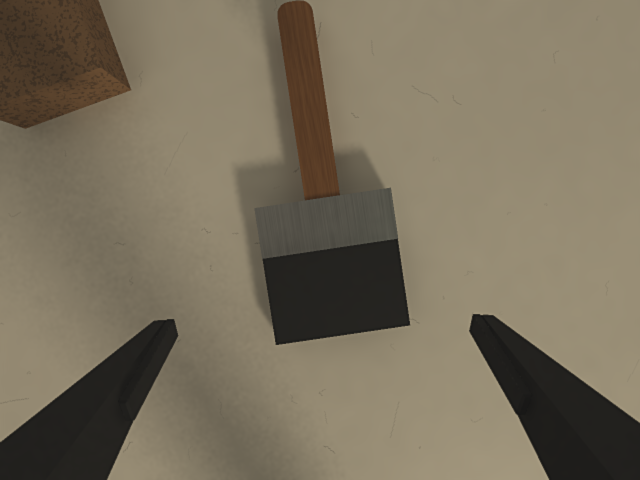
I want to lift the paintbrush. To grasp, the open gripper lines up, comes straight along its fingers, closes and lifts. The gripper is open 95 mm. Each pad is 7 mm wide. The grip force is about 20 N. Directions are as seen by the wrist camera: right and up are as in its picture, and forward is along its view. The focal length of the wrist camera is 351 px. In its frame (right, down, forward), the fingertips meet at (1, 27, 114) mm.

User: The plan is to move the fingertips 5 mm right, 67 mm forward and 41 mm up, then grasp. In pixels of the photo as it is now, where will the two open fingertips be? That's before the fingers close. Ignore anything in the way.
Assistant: (240, 215) and (424, 212)

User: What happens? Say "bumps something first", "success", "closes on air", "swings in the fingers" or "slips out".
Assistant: success

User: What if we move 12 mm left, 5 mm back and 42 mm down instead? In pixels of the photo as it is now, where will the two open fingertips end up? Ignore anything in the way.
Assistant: (131, 467) and (439, 462)

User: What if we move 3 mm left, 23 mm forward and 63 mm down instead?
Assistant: (193, 474) and (437, 471)

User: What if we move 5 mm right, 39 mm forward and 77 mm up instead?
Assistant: (225, 128) and (444, 123)
